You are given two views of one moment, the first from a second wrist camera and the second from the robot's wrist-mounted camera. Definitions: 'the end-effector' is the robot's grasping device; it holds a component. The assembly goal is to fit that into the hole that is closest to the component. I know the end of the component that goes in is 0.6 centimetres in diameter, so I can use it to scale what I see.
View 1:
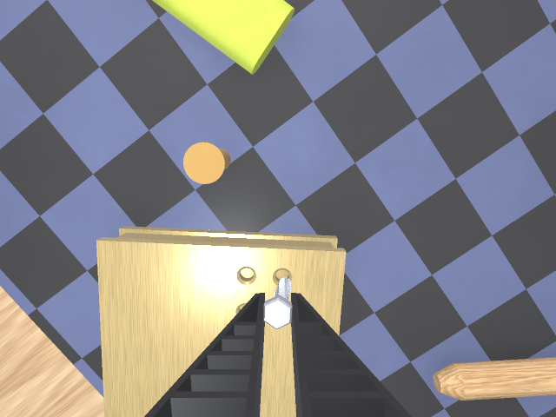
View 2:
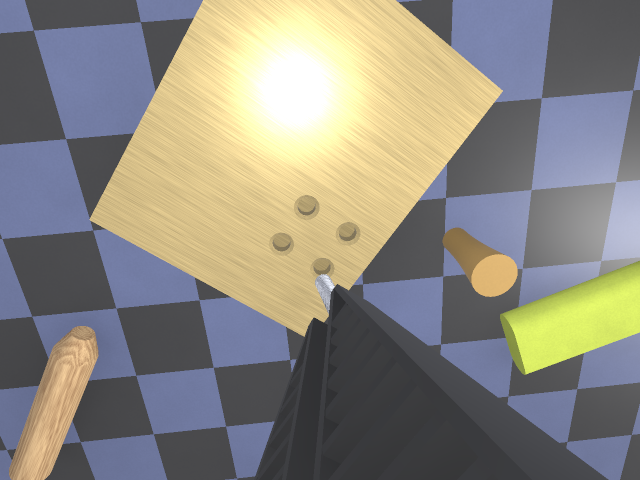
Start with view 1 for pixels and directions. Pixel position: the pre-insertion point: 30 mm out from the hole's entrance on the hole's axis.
(283, 307)
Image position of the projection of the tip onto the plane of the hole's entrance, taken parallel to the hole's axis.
(284, 276)
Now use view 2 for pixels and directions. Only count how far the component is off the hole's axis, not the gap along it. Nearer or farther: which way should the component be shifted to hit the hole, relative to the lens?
Nearer
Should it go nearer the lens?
Yes
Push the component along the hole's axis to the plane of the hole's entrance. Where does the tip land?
(321, 271)
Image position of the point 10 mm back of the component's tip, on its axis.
(329, 294)
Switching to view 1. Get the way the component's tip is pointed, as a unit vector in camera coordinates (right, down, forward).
[0.09, -0.06, 0.99]
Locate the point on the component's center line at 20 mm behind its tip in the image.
(281, 298)
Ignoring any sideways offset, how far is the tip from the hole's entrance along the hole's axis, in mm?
8.2 mm
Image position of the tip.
(285, 283)
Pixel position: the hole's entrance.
(282, 277)
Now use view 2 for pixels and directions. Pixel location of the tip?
(322, 281)
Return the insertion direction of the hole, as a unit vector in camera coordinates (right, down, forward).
[-0.06, -0.35, 0.94]
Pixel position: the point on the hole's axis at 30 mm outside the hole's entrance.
(328, 310)
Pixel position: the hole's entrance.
(322, 268)
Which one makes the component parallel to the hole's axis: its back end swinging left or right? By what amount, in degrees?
9° left
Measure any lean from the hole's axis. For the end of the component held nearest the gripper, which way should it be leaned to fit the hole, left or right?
left
